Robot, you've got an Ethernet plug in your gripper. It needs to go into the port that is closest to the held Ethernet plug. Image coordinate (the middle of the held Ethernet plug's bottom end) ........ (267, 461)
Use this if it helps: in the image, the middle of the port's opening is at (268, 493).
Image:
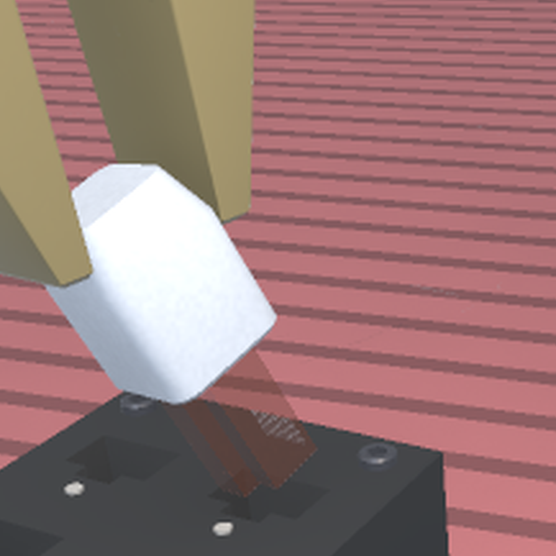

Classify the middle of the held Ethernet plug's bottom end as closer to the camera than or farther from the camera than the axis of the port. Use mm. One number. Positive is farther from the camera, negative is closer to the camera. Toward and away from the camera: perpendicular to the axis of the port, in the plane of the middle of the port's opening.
+1

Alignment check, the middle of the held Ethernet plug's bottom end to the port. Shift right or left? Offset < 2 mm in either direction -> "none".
none

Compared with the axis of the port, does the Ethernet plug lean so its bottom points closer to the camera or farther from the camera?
Farther

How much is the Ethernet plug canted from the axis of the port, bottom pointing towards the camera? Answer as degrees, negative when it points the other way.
-3

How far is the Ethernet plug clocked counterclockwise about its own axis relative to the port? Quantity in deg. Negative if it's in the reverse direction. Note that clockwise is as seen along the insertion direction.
-17

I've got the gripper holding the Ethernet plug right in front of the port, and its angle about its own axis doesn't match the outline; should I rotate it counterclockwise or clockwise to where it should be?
Rotate it 17° counterclockwise.
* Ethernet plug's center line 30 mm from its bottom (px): (119, 235)
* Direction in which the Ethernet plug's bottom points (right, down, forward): [0.41, 0.70, 0.59]
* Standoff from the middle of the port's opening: 3 mm
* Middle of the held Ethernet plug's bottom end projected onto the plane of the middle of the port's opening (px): (271, 487)
